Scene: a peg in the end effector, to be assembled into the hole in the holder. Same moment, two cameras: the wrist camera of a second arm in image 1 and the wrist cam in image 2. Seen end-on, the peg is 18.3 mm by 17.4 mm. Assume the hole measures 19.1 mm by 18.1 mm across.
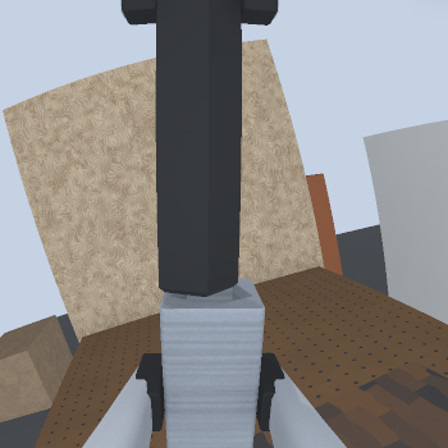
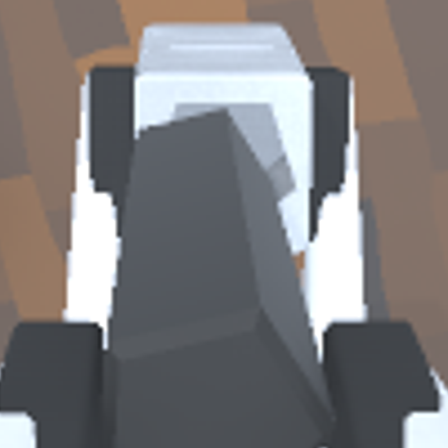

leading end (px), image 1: x=196, y=286
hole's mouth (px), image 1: x=210, y=291
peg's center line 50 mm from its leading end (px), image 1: x=196, y=68
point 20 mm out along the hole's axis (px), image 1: x=211, y=206
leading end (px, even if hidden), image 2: x=196, y=175
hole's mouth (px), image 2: x=222, y=165
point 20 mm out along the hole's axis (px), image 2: x=228, y=210
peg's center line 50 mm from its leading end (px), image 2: x=202, y=308
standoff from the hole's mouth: 1 mm
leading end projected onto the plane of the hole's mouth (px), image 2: x=196, y=172
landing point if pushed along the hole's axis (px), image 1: x=196, y=292

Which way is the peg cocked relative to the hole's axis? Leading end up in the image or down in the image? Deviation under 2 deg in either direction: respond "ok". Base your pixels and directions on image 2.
ok

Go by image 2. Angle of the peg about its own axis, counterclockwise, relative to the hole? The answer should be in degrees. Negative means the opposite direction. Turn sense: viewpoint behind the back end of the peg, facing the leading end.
14

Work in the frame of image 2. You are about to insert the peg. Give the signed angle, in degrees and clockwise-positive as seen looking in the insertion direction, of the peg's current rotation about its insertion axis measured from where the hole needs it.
-14°

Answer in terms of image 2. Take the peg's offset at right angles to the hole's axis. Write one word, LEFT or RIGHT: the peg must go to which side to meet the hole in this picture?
RIGHT

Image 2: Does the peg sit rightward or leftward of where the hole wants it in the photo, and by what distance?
Leftward, 3 mm

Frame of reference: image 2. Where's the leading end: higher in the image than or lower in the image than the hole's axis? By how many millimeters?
lower, 1 mm

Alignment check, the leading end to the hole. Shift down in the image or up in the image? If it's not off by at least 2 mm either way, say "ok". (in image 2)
ok

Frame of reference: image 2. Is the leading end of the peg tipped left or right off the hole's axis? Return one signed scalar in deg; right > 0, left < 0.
0
